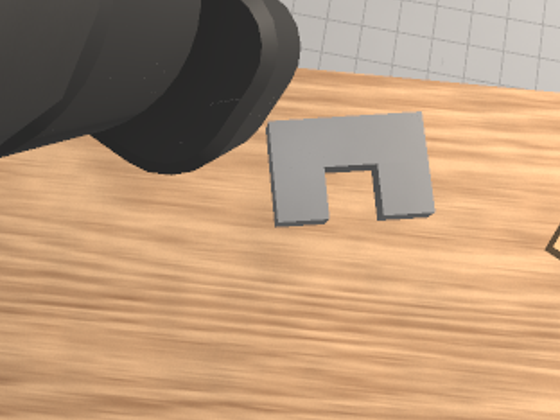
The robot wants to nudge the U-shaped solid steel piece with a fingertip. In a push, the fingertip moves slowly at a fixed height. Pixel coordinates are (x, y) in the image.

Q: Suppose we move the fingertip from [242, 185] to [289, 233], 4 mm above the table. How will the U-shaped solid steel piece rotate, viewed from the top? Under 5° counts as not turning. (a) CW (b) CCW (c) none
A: b
